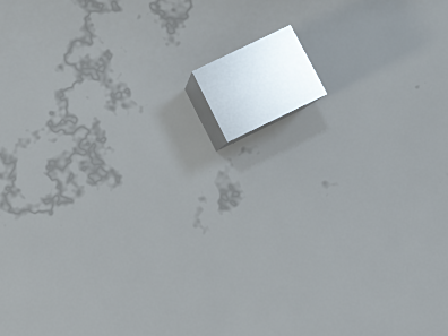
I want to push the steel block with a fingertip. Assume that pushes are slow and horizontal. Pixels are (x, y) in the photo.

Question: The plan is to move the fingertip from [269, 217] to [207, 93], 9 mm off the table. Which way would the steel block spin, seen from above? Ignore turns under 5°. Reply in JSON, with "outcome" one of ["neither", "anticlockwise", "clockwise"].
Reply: {"outcome": "clockwise"}
